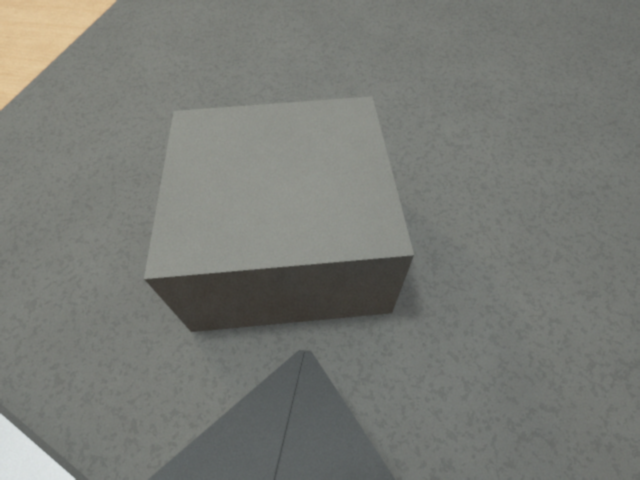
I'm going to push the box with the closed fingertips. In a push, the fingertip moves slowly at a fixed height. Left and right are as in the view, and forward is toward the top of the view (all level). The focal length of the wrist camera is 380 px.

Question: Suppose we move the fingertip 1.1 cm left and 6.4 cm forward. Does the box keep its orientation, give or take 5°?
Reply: Yes.

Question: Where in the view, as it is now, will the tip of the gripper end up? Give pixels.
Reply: [286, 226]

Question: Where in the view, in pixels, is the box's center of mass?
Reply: [283, 212]

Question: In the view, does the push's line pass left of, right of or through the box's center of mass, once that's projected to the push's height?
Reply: Through it

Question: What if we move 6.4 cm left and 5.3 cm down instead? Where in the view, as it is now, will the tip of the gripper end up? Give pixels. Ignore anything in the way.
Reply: [189, 384]

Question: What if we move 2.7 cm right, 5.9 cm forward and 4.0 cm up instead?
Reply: [369, 178]

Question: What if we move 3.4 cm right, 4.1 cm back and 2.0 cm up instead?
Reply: [409, 470]

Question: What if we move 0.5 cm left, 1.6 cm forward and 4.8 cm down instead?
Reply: [300, 350]
